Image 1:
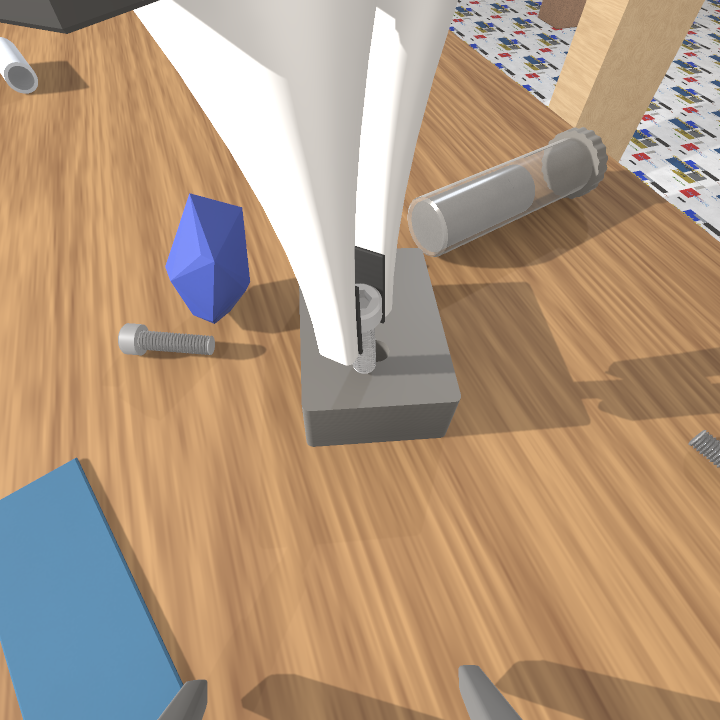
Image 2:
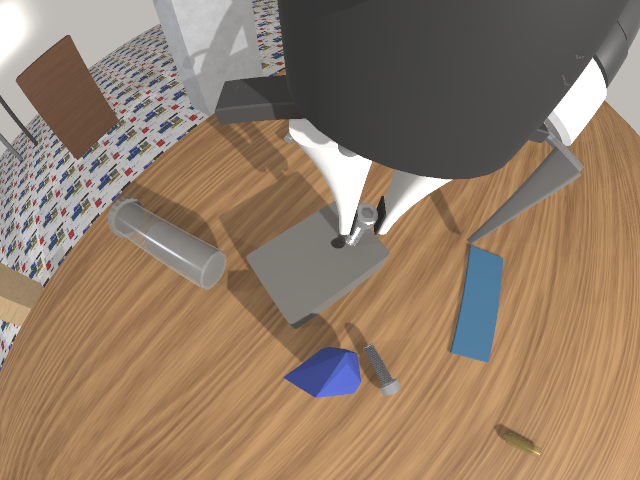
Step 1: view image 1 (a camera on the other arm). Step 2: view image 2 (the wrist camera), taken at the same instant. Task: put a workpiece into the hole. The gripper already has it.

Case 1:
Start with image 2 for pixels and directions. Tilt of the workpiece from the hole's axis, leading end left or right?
Left
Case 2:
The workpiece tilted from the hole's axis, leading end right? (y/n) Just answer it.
No
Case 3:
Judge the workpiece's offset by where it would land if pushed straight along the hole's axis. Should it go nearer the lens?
Yes
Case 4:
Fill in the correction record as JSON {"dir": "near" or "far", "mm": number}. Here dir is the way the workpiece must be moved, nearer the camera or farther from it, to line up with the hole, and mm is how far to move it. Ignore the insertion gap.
{"dir": "near", "mm": 2}
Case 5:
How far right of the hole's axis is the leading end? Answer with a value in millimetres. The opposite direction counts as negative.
8
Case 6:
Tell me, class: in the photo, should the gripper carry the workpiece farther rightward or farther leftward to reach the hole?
It should carry it farther leftward.
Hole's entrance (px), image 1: [375, 350]
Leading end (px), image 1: [364, 363]
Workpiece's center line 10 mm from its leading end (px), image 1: [363, 348]
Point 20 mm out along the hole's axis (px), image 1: [380, 311]
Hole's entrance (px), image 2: [338, 241]
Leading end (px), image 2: [351, 240]
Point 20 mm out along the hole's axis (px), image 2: [340, 226]
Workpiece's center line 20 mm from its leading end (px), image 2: [359, 225]
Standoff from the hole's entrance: 2 mm
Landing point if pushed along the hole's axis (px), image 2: [351, 241]
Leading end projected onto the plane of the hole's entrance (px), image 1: [364, 367]
